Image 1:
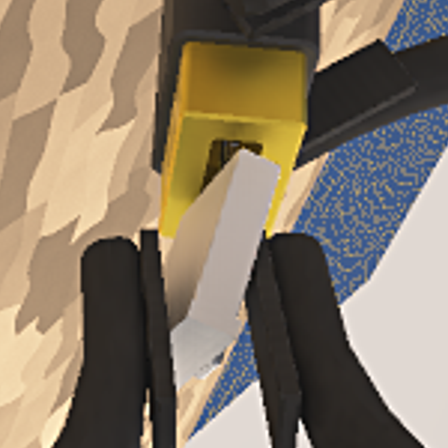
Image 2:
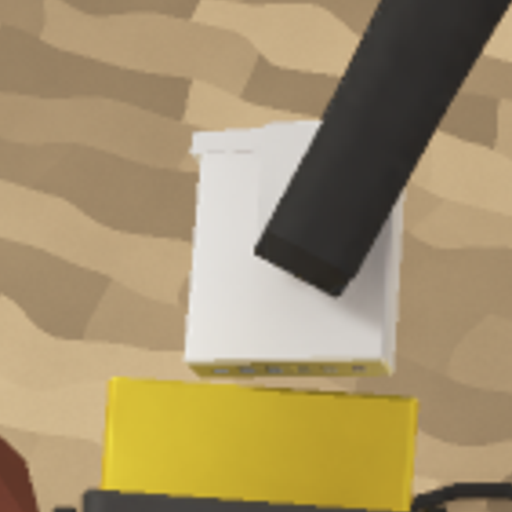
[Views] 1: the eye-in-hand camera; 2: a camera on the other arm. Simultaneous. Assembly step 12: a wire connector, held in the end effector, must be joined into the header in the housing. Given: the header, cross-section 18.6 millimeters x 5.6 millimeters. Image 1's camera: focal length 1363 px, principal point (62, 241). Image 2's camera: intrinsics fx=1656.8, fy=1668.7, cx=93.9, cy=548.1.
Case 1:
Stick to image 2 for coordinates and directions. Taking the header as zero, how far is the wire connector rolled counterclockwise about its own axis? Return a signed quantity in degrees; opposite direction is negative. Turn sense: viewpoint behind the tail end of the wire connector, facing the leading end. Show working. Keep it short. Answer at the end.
Across its leading end, its midline runs from (190, 371) to (389, 368)
Matched to the header, that would run from (186, 363) to (390, 376)
So it's rolled about 15° clockwise
Answer: -15
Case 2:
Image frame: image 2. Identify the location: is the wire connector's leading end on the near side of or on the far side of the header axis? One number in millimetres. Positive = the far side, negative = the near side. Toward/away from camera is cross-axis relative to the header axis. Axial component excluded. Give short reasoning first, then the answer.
Image 2: leading end at (287, 369), header at (262, 390)
Image 1: leading end at (229, 191), header at (226, 186)
Let g be the gap along the axis, d the offset away from image 2's camera, and s the offset to the right in image 2
s ≈ 2.0 mm
In image 2 it looks 2.0 mm out along the axis: 1.0 g - 0.05 d = 2.0
In image 1 it looks 0.4 mm across the axis (right is positive): -0.99 d + 0.11 s = 0.4
Solving: g = 2.0 mm, d = -0.2 mm
Answer: -0.2
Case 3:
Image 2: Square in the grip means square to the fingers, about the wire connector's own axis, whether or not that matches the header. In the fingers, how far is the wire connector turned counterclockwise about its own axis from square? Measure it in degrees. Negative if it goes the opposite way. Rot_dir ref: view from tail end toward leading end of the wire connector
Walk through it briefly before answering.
Across its leading end, its midline runs from (190, 371) to (389, 368)
Square in the fingers, that would run from (186, 361) to (389, 377)
So it's rolled about 18° clockwise
Answer: -18
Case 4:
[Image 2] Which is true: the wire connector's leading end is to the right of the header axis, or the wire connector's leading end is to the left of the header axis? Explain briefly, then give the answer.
Leading end at (287, 369), header at (262, 390)
Gap along the axis ≈ 2.0 mm
Pushed straight in, it lands at (285, 392)
Its miss has a component of 23.3 px right
Scale that way ≈ 11.35 px/mm
Offset = 23.3 / 11.35 = 2.1 mm
Answer: right
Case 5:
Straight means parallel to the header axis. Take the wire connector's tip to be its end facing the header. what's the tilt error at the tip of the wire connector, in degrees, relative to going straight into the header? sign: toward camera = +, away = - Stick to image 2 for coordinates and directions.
+13°
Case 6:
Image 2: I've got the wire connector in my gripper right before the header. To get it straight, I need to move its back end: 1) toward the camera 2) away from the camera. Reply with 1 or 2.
1
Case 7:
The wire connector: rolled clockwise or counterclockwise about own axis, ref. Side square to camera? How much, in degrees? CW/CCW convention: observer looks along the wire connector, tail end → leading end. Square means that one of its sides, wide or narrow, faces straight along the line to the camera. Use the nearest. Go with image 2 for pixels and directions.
15° clockwise
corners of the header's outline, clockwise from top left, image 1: (212, 138), (264, 143), (239, 229), (192, 225)
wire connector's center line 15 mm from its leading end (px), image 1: (194, 305)
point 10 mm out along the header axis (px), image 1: (223, 263)
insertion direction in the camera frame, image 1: [0.09, -0.86, 0.49]
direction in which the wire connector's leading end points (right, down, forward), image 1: [0.31, -0.82, 0.47]
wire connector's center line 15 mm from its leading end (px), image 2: (299, 208)
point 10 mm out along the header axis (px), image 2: (271, 276)
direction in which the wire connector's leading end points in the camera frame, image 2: [-0.09, 0.98, -0.17]
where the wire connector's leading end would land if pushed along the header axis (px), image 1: (230, 176)
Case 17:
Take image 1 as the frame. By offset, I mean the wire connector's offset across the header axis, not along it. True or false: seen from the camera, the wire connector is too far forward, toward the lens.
True
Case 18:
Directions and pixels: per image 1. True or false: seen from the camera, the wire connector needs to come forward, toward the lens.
False
